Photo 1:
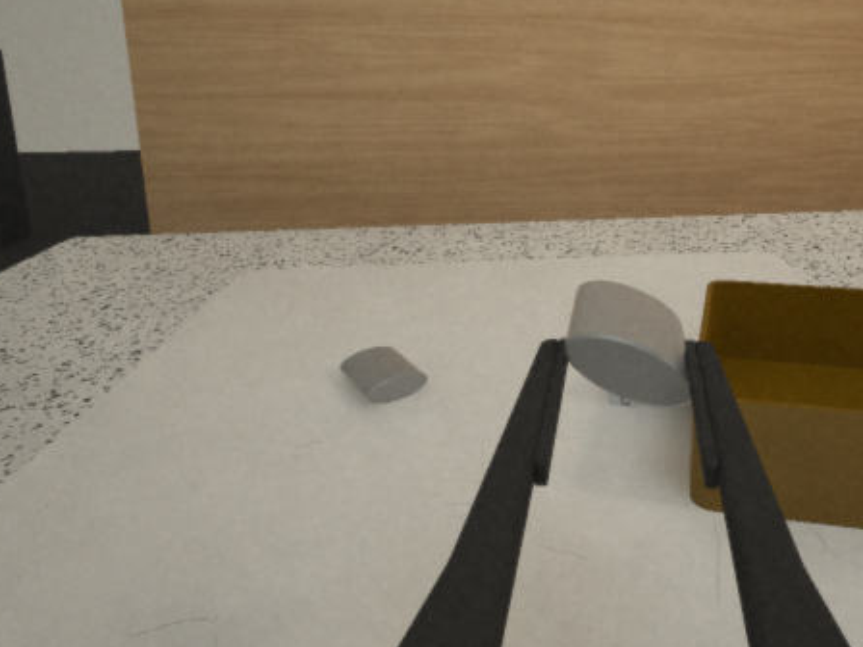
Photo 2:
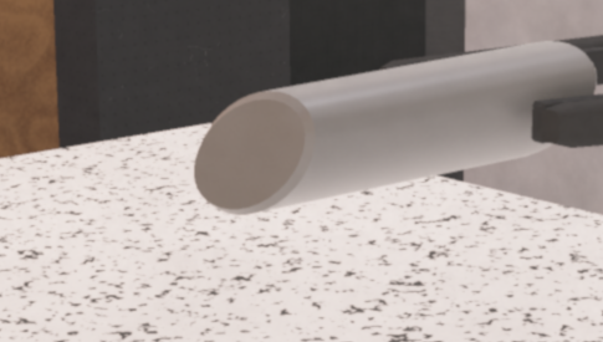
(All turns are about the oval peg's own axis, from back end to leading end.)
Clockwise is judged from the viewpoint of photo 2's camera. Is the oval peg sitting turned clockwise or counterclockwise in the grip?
counterclockwise
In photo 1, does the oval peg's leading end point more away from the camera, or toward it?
away
